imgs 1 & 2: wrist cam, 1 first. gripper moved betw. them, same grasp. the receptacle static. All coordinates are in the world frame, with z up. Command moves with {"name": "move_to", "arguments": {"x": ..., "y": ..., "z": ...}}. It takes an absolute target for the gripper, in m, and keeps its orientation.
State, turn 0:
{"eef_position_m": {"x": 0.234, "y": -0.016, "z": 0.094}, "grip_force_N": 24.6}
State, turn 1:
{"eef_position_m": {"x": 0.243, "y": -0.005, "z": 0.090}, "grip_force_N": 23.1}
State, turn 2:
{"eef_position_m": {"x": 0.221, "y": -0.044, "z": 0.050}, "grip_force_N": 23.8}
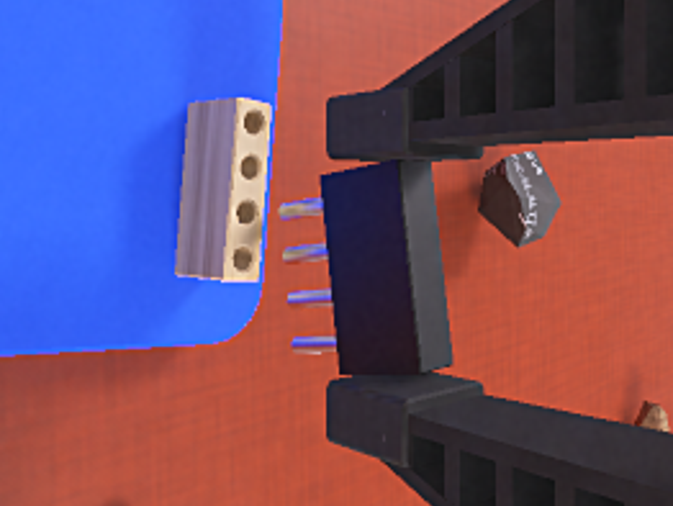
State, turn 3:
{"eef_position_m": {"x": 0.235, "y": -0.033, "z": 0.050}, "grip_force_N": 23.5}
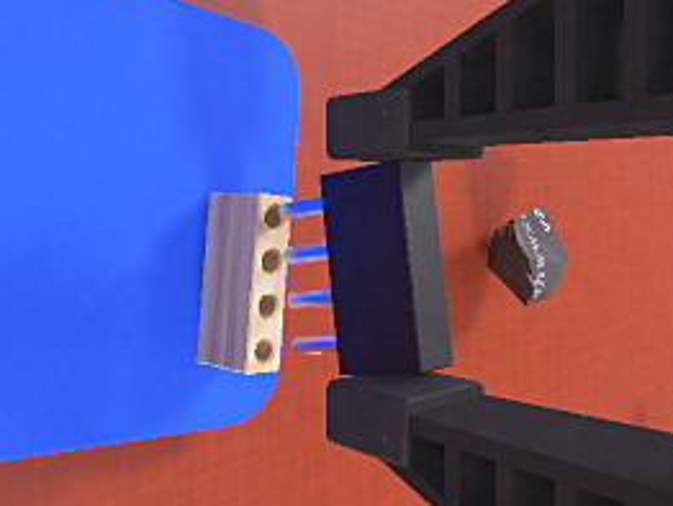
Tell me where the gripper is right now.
{"x": 0.235, "y": -0.033, "z": 0.050}
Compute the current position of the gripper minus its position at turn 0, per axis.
{"x": 0.001, "y": -0.017, "z": -0.044}
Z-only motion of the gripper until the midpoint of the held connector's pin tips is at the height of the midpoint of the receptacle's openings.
{"name": "move_to", "arguments": {"x": 0.235, "y": -0.033, "z": 0.047}}
